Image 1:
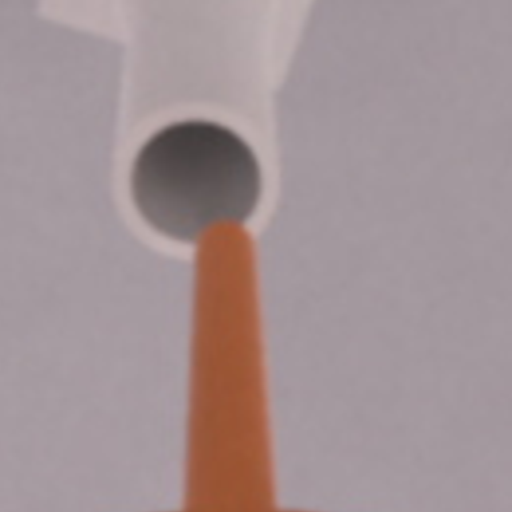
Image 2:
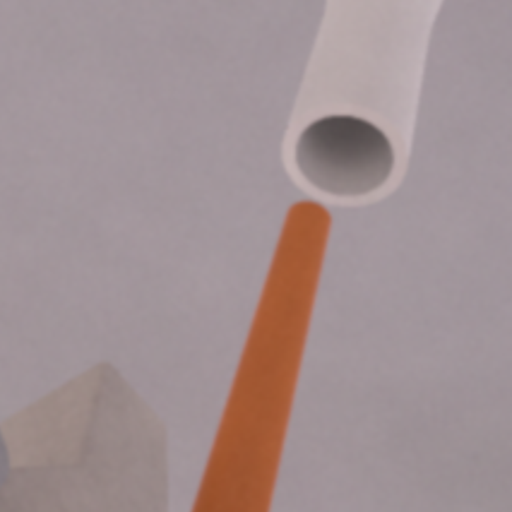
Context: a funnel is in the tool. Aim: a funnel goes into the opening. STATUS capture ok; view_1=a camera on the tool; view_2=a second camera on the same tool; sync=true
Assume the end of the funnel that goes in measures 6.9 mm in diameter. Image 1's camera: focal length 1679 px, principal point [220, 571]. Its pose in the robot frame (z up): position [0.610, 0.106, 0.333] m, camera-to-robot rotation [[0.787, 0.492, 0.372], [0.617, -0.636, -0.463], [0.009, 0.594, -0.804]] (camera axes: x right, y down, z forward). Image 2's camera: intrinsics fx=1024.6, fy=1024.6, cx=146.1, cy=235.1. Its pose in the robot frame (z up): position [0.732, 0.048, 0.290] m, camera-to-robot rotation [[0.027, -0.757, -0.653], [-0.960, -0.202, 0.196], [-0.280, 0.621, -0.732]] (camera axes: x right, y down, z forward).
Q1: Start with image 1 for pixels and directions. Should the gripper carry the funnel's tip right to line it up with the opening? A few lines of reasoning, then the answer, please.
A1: Leading end at [224, 248], opening at [196, 183]
Gap along the axis ≈ 16.4 mm
Pushed straight in, it lands at [222, 176]
Its miss has a component of 26.5 px right
Scale that way ≈ 10.07 px/mm
Offset = 26.5 / 10.07 = 2.6 mm
Answer: No

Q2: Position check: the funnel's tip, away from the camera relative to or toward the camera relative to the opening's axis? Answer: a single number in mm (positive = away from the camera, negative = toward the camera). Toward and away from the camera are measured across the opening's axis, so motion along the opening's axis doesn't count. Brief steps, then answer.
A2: Image 1: leading end at [224, 248], opening at [196, 183]
Image 2: leading end at [308, 219], opening at [343, 156]
Let g be the gap along the axis, d the offset away from image 1's camera, and s the offset to the right in image 1
s ≈ 2.6 mm
In image 1 it looks 5.8 mm out along the axis: 0.4 g + 0.92 d - 0.02 s = 5.8
In image 2 it looks 8.2 mm out along the axis: 0.58 g - 0.53 d - 0.62 s = 8.2
Solving: g = 16.3 mm, d = -0.7 mm
Answer: -0.7
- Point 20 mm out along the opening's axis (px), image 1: [195, 274]
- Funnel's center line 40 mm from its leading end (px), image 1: [228, 492]
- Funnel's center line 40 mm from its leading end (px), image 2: [238, 483]
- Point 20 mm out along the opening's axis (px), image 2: [320, 251]
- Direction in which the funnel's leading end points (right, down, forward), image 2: [0.28, -0.62, 0.73]
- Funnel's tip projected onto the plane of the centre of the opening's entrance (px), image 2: [329, 143]

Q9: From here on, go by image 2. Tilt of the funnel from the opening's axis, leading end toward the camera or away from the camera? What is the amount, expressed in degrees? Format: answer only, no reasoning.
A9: 0°

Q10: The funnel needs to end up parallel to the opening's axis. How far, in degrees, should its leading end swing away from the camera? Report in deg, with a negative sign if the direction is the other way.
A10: 0
